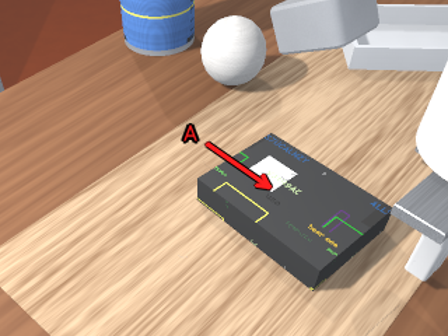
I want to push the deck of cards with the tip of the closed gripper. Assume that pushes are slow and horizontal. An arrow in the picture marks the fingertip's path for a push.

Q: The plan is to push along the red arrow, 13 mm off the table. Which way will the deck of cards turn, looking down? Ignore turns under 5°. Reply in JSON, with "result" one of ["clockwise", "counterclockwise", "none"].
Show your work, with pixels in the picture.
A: The push goes from (207, 144) to (269, 187).
In the picture, it goes mostly right.
The center of mass is at (289, 203).
The push's line passes through the center of mass.
Pushing right, through the center of mass, slides it with almost no turn.
Answer: {"result": "none"}
